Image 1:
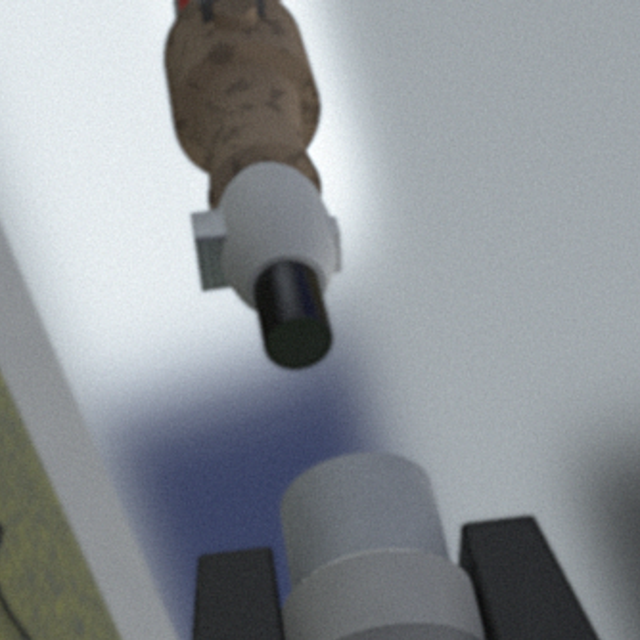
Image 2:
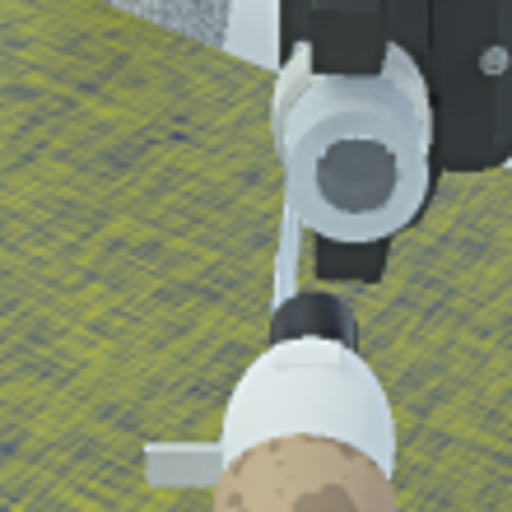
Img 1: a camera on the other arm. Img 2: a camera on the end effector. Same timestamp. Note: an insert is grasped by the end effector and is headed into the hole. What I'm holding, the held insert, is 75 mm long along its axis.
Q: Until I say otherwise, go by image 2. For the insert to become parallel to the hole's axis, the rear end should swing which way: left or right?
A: Right

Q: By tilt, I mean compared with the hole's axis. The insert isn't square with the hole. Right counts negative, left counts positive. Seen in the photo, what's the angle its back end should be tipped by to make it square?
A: -3°

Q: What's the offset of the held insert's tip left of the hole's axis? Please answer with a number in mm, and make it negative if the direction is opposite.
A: 6

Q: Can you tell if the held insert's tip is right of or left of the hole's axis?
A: Left

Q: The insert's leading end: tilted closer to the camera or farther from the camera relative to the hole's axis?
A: Closer

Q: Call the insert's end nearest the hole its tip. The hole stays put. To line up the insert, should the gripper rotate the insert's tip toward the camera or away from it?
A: Rotate the tip 2° away from the camera.

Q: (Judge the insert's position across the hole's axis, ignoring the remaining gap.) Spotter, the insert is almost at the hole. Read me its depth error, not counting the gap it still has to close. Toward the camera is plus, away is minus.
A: -3 mm

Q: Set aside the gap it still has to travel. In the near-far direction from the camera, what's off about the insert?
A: It's too far from the camera.
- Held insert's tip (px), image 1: (299, 344)
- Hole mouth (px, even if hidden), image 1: (356, 502)
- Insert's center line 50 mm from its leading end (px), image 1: (252, 137)
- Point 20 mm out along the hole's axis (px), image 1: (332, 375)
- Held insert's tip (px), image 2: (314, 326)
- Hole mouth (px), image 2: (356, 177)
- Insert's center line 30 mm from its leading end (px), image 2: (306, 485)
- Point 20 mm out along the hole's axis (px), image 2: (364, 251)
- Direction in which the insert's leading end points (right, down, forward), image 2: [0.02, -0.60, 0.80]
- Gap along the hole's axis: 32 mm
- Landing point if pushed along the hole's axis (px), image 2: (308, 201)
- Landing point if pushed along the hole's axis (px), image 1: (331, 536)

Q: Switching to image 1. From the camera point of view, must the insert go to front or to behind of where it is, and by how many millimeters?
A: To front, 6 mm

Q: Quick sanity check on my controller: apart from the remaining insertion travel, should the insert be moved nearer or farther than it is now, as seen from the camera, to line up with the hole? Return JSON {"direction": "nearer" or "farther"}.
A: {"direction": "nearer"}
